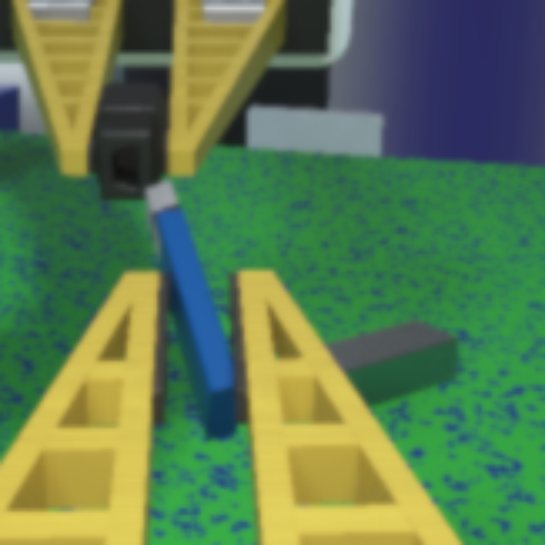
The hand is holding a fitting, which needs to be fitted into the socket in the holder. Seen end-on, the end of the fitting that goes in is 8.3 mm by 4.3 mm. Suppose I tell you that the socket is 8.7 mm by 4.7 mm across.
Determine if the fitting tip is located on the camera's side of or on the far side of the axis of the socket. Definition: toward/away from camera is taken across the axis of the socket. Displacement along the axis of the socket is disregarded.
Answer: Camera's side
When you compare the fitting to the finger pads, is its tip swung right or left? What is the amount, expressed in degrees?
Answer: Left, 14 deg
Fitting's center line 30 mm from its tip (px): (206, 357)
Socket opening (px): (125, 167)
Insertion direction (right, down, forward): [-0.01, -0.34, 0.94]
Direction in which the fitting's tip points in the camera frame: [-0.26, -0.65, 0.71]
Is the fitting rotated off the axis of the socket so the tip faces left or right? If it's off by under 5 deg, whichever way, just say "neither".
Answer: Left
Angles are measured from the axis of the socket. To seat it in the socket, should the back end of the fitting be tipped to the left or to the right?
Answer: left
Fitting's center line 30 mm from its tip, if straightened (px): (150, 299)
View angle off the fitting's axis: 49 deg
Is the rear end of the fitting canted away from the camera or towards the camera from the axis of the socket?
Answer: Away
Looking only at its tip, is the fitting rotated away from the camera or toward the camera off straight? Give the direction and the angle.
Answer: Toward the camera, 21°
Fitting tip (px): (157, 199)
